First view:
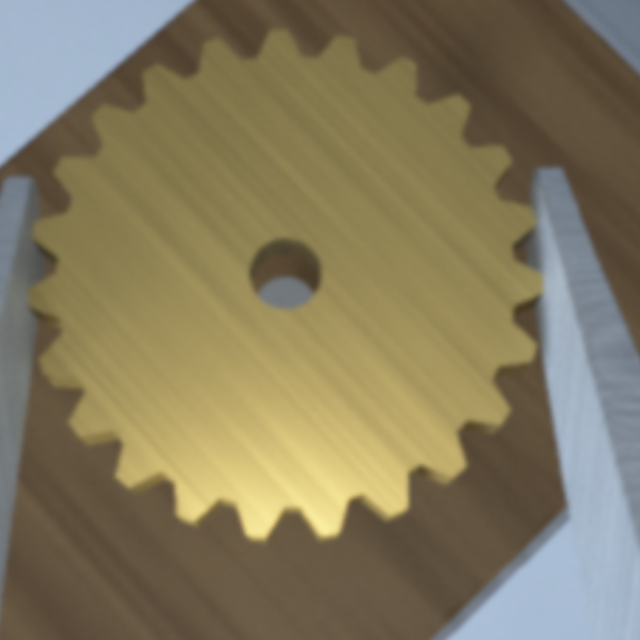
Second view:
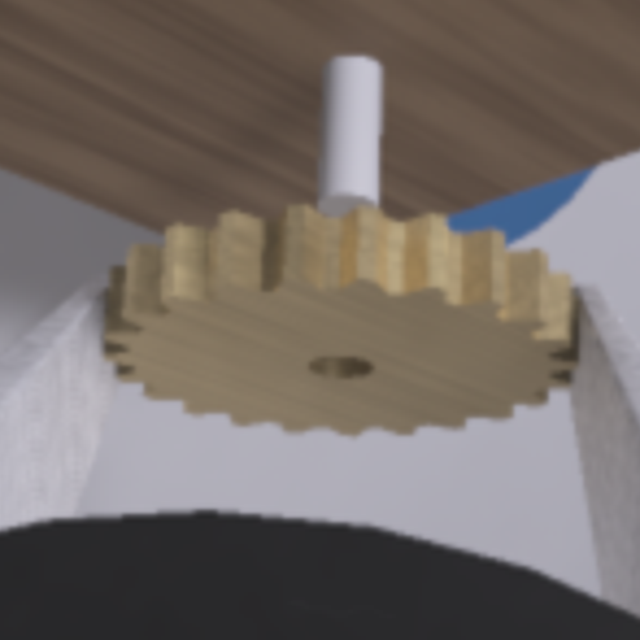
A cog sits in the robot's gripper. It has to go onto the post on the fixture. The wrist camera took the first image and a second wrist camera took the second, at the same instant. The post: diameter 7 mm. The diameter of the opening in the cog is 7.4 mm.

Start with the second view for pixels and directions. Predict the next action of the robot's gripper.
It's lined up and straight, so guide it straight on.
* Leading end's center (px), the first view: x=285, y=288
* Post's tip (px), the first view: x=285, y=308
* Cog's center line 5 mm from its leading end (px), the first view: x=285, y=279
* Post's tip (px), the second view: x=347, y=207
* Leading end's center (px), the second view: x=343, y=301
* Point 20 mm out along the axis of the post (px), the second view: x=341, y=371
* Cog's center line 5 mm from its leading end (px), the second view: x=341, y=343
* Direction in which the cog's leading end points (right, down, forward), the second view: [0.02, -0.93, 0.37]
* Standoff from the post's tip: 12 mm
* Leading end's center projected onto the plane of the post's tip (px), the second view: x=346, y=206
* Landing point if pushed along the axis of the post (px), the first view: x=286, y=308
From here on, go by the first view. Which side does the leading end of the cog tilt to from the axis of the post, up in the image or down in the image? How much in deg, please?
0°
